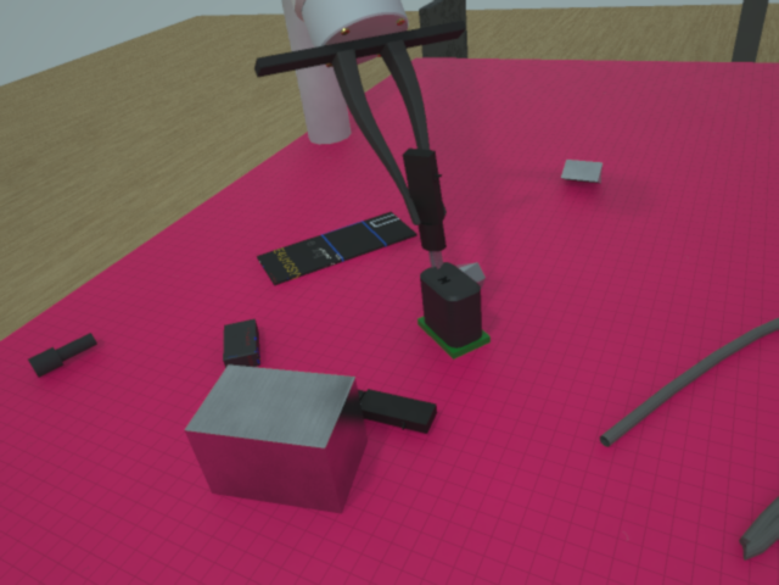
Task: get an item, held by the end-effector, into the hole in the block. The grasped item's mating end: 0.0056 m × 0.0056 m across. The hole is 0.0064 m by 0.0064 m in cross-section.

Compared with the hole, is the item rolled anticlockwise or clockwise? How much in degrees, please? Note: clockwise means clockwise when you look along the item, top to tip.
Unclear from this view: somewhere between 7° anticlockwise and 63° anticlockwise. A closer look or another angle would help.
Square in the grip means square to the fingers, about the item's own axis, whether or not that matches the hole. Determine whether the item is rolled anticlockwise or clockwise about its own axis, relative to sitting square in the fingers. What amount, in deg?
Hard to tell from this view: probably between 11° clockwise and 45° anticlockwise. A closer look or another angle would help.
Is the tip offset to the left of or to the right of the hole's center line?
Left
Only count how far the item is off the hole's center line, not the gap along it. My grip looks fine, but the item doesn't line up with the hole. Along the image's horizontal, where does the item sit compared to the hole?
To the left of it.
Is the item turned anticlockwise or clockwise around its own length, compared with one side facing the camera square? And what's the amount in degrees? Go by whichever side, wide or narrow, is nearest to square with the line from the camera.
Can't tell exactly from this view: somewhere between 70° clockwise and 14° clockwise. I'd look again from closer, or from another side.
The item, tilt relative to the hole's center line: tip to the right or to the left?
Right
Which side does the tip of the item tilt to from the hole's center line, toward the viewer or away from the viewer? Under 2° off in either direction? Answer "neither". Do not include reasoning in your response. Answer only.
Away
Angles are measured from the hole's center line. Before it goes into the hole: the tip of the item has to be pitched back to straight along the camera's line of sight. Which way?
Toward the lens
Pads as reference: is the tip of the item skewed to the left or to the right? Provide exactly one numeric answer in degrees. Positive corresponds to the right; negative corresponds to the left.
8
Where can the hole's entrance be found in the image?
(444, 280)
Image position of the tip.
(437, 265)
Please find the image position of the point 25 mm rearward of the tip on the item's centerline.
(431, 231)
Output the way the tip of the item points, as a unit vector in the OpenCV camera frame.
[0.18, 0.77, 0.61]
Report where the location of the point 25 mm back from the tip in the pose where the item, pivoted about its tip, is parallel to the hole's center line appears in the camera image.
(434, 229)
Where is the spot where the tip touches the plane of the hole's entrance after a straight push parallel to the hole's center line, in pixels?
(438, 282)
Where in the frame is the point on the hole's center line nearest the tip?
(442, 263)
